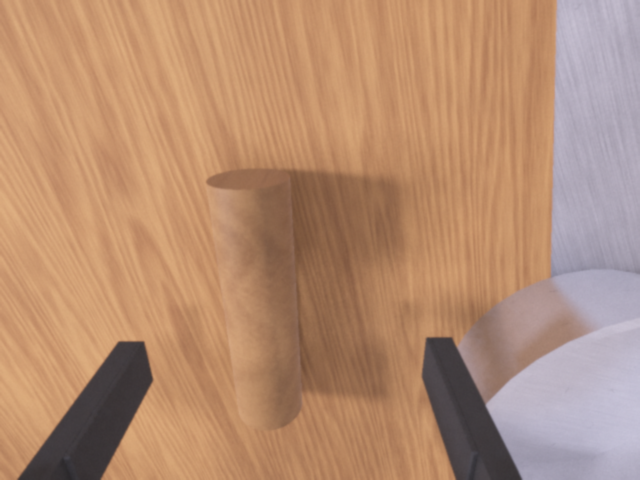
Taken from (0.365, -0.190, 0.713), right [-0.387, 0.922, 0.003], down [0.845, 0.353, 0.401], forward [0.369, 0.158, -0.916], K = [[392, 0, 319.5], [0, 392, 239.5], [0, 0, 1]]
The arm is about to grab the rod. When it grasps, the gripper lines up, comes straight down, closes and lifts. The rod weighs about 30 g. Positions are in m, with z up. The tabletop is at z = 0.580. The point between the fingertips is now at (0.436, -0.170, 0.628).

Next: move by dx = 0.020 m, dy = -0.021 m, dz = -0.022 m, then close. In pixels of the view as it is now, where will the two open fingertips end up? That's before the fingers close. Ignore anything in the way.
(101, 339) and (324, 336)

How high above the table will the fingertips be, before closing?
0.026 m

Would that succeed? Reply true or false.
false

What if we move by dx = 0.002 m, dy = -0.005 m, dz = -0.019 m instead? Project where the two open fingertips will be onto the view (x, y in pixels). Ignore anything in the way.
(157, 319) and (393, 316)

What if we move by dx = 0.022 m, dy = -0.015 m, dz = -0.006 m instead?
(92, 384) and (339, 381)
